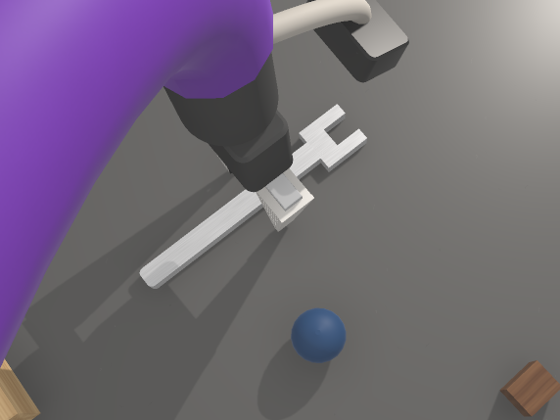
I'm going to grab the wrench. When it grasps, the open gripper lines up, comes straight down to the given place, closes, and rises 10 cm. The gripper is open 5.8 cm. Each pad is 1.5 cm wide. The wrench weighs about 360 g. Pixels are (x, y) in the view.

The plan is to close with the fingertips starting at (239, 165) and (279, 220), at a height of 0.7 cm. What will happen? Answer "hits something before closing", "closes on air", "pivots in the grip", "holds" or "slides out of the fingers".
holds
